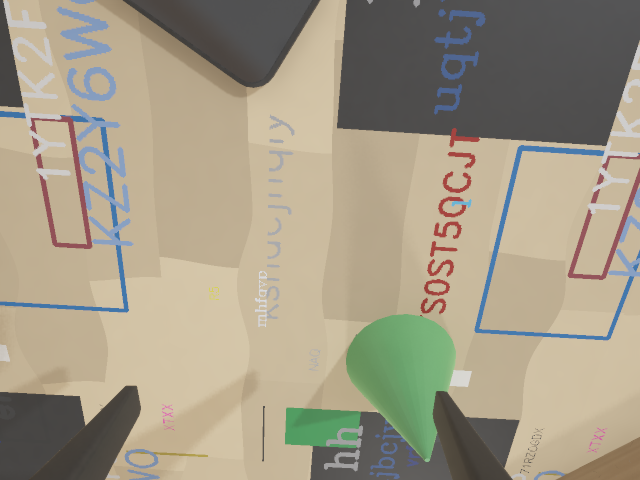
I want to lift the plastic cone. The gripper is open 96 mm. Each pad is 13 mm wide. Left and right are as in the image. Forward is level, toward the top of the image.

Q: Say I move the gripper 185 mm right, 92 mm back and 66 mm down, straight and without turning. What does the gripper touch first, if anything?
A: The plastic cone
